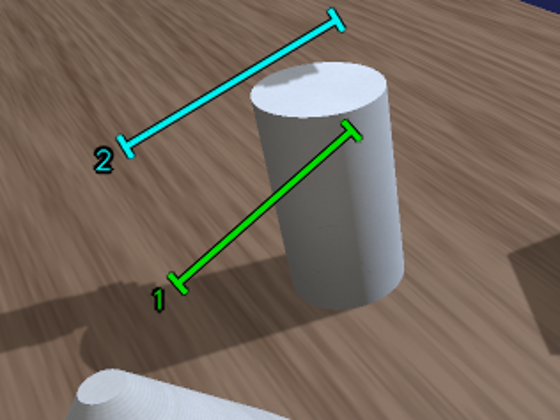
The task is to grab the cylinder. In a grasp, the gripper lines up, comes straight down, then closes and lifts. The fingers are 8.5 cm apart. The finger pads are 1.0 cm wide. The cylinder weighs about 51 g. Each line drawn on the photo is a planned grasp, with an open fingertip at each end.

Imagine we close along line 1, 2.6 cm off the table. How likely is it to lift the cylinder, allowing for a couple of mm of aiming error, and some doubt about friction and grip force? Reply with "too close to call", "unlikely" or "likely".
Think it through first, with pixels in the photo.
Open fingertips: [177, 283] and [351, 130]
Way in: clear.
The fingers overlap it by 3.6 cm from their tips.
They meet a corner or a slope.
That's too steep for friction to hold.
Answer: unlikely
